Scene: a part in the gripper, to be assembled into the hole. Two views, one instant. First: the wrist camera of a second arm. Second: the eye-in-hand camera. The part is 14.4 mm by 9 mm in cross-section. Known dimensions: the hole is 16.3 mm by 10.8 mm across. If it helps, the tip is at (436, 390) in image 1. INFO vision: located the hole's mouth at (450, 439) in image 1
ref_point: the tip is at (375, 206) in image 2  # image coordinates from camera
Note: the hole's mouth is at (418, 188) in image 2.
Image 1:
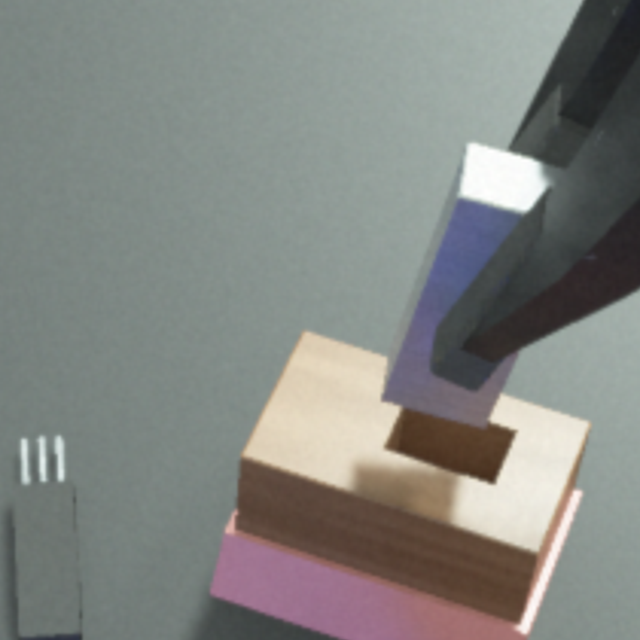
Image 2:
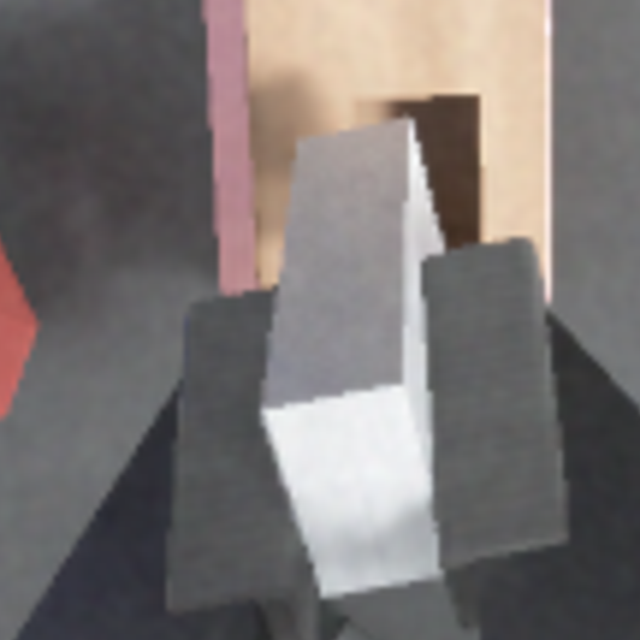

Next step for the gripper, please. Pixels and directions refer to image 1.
Tilt the part's rear end 8° left, pivoting on its tip. Twist it 12° clockwise, as seen from its rear end. Move the part 3.1 mm right and 2.8 mm away from the camera. Then guide it straight in.
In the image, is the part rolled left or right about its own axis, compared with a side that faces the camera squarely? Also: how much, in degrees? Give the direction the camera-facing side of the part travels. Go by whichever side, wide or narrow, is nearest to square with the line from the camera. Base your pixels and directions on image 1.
right, 10°
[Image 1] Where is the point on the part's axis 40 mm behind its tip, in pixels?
(521, 183)
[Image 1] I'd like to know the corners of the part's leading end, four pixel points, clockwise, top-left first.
(388, 351), (492, 378), (484, 430), (379, 403)
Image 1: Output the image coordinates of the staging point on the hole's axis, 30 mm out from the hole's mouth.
(480, 285)
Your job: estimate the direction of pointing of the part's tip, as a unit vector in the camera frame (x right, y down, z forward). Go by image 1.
[-0.21, 0.49, 0.85]
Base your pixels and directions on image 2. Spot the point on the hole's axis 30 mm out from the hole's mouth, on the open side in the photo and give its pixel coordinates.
(415, 318)
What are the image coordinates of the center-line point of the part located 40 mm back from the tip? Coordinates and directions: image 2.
(359, 496)
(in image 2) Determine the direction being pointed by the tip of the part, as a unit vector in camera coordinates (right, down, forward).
[0.04, -0.42, 0.90]
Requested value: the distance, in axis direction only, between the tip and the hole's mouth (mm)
12.3 mm
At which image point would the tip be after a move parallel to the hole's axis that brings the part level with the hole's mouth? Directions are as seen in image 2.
(378, 160)
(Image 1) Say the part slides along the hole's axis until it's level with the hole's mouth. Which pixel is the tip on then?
(425, 450)
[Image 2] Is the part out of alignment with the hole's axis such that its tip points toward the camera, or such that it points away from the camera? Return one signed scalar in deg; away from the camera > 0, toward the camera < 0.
-8
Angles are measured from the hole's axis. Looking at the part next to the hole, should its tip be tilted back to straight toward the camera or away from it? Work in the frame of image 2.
Its tip should be tilted back away from the camera.
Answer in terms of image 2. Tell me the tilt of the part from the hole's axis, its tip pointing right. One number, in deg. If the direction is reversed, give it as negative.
0
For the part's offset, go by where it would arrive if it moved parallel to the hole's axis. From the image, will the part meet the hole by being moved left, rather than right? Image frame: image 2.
No
